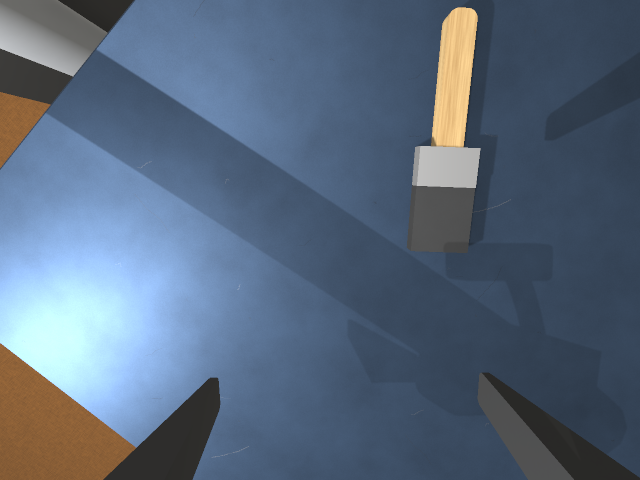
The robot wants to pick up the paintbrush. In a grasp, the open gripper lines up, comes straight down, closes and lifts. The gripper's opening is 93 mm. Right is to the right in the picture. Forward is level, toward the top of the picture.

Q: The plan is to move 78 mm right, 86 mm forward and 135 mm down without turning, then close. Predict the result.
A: It's held firmly, and lifts cleanly.
